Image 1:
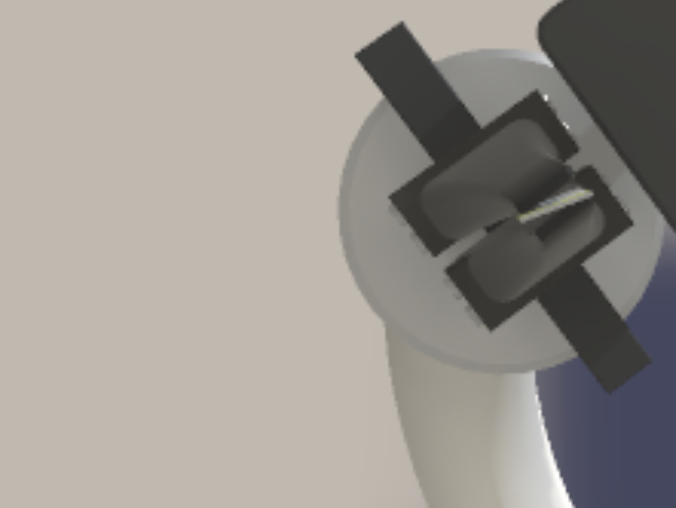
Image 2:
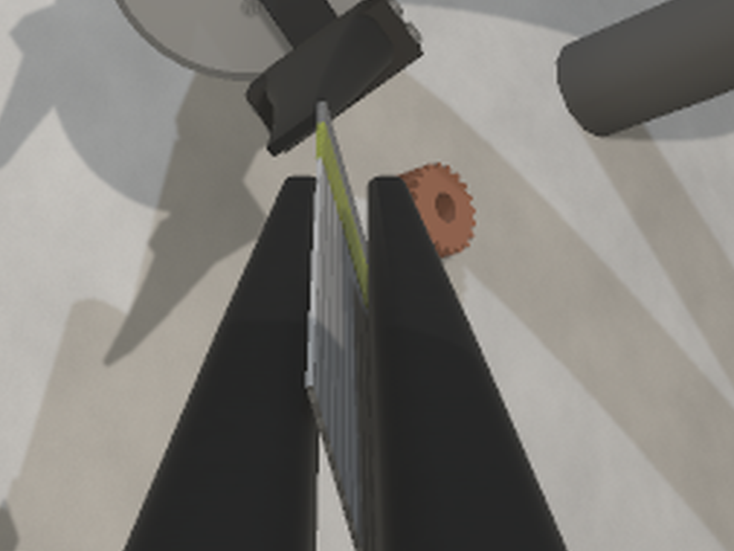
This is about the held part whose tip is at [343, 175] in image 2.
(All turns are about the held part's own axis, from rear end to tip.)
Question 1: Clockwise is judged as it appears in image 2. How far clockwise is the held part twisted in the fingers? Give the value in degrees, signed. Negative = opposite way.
-15.5

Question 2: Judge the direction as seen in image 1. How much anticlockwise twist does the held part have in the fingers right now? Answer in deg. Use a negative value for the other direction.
-15.5

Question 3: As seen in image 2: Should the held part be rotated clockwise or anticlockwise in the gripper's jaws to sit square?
Clockwise

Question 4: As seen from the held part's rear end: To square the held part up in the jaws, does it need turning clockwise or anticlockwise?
Clockwise
